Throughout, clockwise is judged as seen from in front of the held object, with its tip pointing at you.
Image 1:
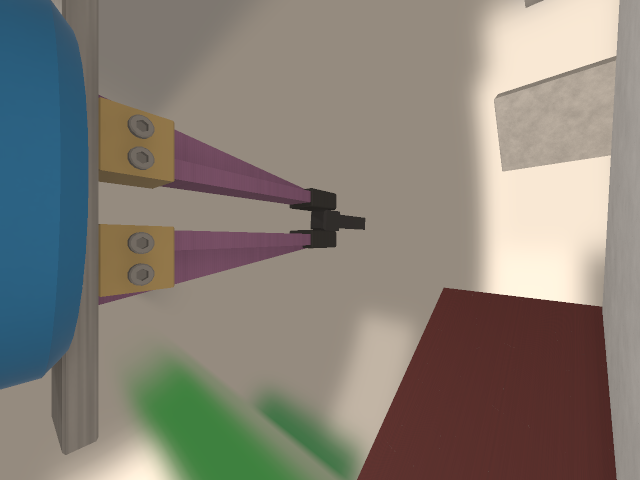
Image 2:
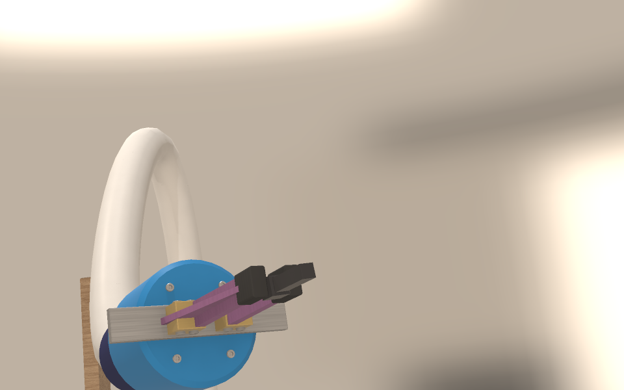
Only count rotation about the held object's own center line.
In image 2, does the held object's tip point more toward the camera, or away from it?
Toward

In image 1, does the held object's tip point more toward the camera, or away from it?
Away
